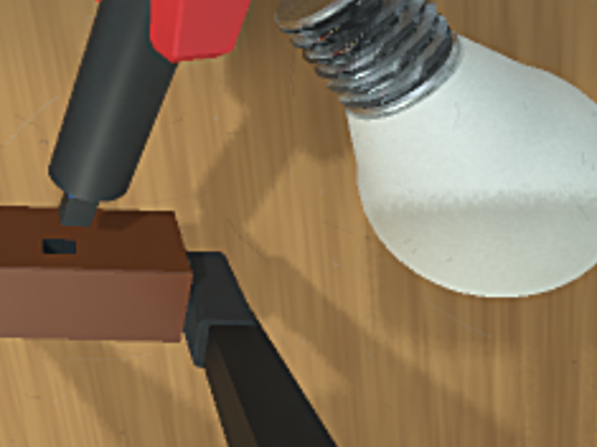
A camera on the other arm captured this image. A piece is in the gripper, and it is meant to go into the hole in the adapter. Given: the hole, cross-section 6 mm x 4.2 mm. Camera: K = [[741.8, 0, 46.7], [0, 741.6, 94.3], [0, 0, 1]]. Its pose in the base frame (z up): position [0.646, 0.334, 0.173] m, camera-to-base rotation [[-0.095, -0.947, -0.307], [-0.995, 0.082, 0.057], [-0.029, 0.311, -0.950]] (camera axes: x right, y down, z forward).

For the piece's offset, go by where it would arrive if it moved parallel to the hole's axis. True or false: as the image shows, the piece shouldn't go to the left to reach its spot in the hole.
False
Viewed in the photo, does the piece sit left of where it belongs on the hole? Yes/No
No
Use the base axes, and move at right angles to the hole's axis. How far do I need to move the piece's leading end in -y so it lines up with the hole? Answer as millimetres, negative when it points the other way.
-1.9
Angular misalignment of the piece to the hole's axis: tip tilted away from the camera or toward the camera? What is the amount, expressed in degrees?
Away, 7.7°
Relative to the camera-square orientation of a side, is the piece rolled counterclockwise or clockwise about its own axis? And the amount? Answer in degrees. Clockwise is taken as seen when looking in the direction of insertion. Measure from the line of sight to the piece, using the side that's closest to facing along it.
Hard to tell from this view: probably between 3.0° counterclockwise and 35.0° counterclockwise. A closer look or another angle would help.
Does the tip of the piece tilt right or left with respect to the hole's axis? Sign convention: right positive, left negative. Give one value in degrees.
-10.7
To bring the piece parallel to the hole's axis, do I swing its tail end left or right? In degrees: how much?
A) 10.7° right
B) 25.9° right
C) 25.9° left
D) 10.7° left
D
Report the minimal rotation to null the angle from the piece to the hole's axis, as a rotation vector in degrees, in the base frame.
[0, 8, 10]
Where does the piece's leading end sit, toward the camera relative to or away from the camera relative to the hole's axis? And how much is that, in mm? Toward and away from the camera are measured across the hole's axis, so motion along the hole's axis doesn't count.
Toward, 3.0 mm
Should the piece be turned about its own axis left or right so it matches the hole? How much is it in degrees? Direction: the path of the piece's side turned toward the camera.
Can't tell exactly from this view: probably between 17.0° left and 15.0° right. I'd look again from closer, or from another side.
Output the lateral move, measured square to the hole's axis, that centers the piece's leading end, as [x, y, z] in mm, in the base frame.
[0.8, 1.9, -3.0]
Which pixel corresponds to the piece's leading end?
(73, 219)
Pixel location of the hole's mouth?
(59, 246)
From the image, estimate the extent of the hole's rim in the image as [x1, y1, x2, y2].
[42, 238, 76, 254]
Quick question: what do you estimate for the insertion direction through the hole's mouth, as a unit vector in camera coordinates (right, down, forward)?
[-0.06, 0.89, 0.45]
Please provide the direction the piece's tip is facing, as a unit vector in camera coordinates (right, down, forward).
[-0.23, 0.80, 0.56]
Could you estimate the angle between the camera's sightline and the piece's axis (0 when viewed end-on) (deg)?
47.4°
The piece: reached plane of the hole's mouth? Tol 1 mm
No
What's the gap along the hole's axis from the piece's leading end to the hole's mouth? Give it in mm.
8.4 mm
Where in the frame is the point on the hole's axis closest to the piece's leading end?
(62, 207)
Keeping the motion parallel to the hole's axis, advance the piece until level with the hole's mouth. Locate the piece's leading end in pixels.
(70, 258)
